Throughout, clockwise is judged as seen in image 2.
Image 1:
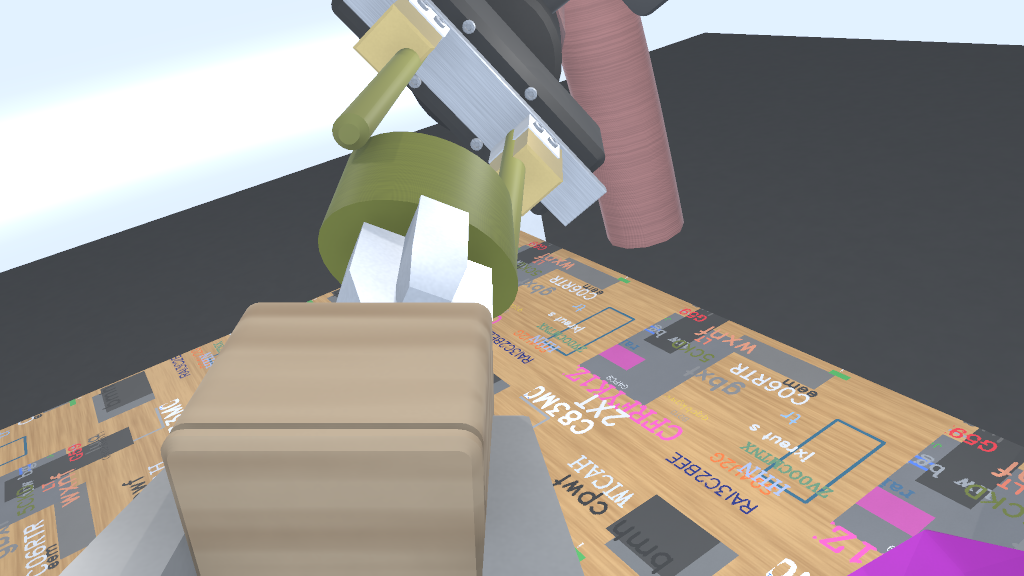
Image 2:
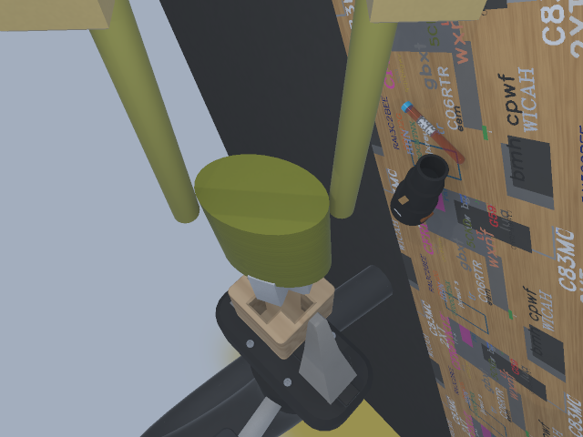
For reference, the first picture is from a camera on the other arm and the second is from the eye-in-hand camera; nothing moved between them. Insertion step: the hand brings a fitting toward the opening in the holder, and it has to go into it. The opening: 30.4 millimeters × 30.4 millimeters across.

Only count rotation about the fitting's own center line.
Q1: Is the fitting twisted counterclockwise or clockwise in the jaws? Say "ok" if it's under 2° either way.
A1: clockwise

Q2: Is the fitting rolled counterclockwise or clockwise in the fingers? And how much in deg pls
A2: clockwise, 23°

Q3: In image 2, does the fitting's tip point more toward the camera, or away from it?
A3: away
